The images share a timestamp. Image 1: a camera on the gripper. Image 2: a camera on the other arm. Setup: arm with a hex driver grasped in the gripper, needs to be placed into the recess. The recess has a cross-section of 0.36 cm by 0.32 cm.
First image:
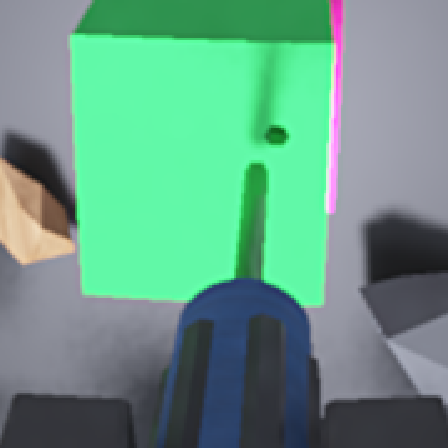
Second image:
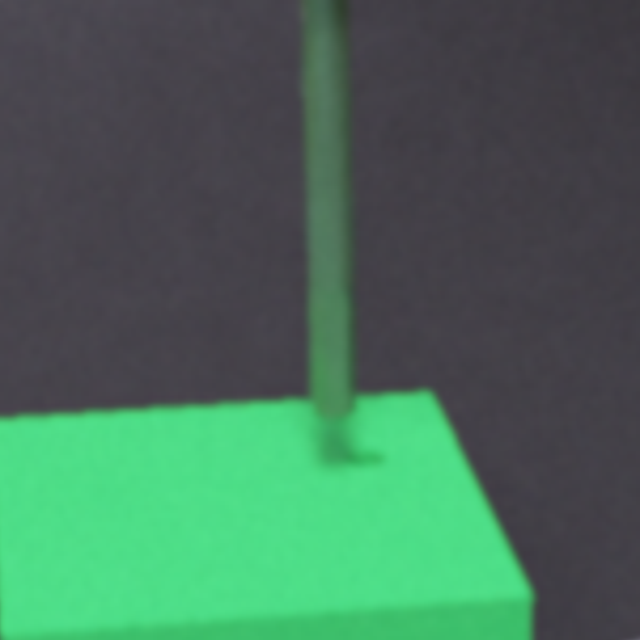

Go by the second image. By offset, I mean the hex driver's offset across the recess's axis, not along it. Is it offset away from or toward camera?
Toward

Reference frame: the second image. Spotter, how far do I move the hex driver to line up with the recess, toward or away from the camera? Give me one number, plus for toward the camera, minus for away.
-3.2 mm

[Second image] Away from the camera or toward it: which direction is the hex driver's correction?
Away from the camera.

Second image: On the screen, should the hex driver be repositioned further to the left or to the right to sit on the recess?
It should be repositioned further to the right.
